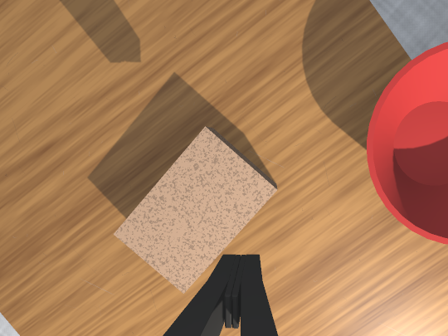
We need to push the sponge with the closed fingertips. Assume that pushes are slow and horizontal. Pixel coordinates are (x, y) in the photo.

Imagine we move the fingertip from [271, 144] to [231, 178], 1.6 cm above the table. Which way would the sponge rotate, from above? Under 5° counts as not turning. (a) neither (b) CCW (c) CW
a
